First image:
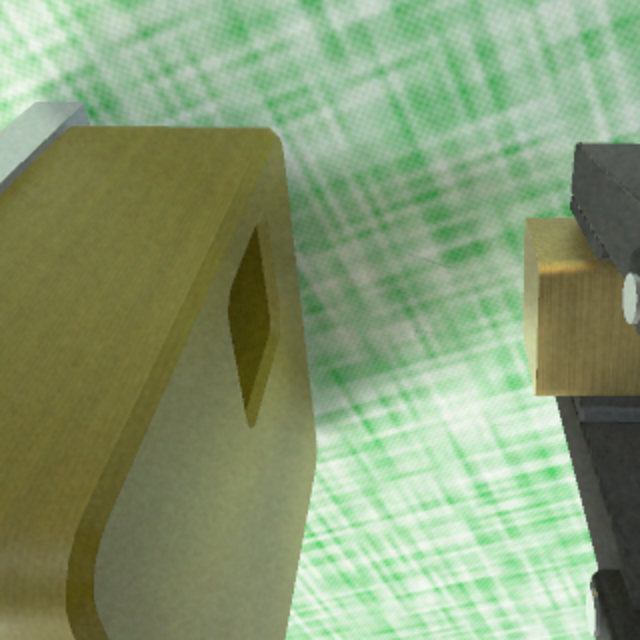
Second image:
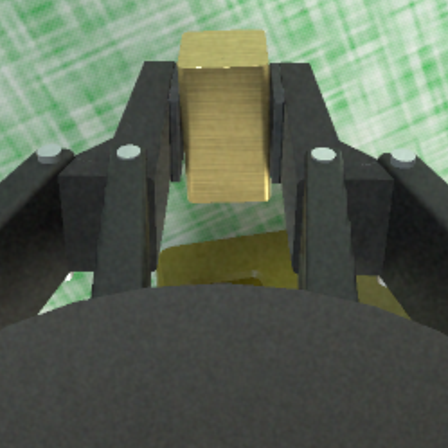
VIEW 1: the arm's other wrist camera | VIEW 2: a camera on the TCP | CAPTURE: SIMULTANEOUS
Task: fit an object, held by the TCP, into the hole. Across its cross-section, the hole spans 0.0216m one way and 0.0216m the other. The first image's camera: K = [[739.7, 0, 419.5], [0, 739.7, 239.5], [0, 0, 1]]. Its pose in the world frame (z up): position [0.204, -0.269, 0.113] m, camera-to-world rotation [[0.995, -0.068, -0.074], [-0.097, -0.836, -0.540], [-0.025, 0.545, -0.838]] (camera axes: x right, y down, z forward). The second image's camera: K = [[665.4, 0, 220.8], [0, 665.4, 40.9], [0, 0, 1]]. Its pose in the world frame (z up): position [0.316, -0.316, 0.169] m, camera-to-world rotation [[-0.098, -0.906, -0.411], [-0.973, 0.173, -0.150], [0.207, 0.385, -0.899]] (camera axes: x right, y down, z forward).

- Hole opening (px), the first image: [258, 317]
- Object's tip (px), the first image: [529, 303]
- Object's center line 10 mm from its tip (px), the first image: [598, 302]
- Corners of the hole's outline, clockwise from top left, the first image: [264, 214], [279, 326], [251, 426], [229, 304]
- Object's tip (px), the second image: [228, 177]
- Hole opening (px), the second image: [231, 305]
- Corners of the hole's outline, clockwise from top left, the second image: [186, 283], [258, 272], [279, 328], [200, 342]
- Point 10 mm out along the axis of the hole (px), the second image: [231, 277]
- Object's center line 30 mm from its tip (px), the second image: [224, 75]
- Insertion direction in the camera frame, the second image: [0.01, 0.92, 0.39]
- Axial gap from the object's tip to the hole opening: 39.5 mm
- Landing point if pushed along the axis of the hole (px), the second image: [229, 293]
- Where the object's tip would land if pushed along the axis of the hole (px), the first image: [264, 299]

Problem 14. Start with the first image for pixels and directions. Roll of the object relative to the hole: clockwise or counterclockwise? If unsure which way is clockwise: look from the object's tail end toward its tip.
Clockwise

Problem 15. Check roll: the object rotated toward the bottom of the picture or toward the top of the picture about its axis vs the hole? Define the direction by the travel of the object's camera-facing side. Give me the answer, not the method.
Up

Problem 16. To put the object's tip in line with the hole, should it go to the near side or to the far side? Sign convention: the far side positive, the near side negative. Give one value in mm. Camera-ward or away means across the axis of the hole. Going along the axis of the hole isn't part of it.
-3.8

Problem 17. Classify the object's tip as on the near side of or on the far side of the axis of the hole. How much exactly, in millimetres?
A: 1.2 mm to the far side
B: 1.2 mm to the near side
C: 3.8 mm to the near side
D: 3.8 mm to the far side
D

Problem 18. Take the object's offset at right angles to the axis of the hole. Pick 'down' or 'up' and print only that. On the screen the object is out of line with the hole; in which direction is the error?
up

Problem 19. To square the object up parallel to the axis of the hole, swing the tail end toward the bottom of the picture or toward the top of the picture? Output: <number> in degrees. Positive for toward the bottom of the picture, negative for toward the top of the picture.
1

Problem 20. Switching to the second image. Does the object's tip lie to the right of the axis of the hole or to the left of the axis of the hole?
Left
